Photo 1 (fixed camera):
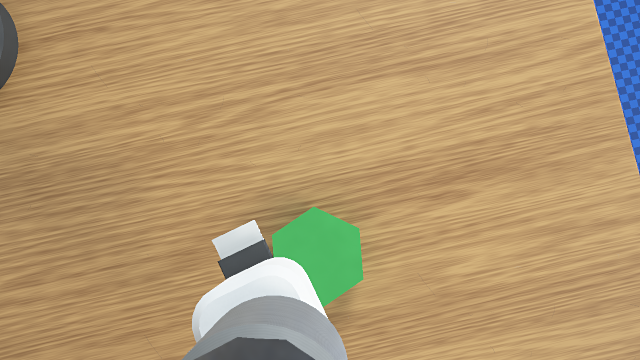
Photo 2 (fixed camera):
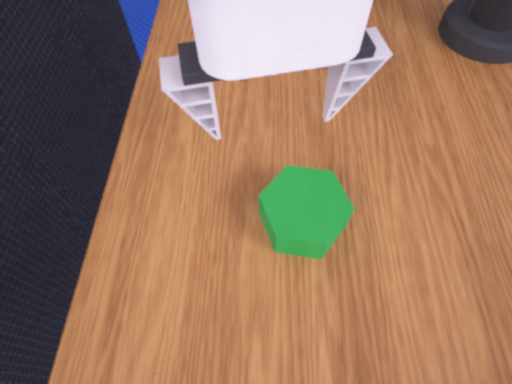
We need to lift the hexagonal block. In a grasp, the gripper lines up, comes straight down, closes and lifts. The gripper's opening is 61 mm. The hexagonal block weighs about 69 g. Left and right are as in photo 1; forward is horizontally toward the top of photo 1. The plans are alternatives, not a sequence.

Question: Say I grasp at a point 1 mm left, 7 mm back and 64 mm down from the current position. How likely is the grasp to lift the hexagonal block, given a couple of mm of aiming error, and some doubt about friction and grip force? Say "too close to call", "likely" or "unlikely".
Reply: unlikely

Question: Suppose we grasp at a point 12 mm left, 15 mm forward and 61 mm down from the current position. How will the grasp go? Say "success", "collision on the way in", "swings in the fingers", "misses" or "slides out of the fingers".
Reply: slides out of the fingers

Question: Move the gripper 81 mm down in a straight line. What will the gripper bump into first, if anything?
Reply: The hexagonal block
